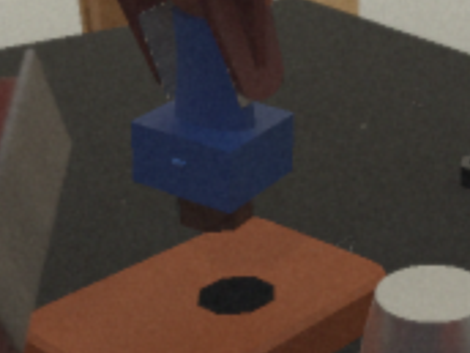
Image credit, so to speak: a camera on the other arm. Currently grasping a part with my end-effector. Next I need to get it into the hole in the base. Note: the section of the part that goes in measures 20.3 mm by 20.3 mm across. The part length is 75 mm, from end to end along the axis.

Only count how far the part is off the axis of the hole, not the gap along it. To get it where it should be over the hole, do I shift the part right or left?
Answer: right

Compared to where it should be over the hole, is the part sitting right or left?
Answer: left

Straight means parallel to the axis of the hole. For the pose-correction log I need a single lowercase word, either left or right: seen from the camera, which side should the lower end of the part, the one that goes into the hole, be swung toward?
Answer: right

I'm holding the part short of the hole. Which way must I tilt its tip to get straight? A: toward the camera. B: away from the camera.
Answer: A

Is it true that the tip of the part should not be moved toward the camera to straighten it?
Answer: No

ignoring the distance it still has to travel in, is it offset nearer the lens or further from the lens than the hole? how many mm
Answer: further from the lens, 8.9 mm

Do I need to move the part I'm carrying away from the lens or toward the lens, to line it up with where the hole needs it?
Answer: I need to move it toward the lens.
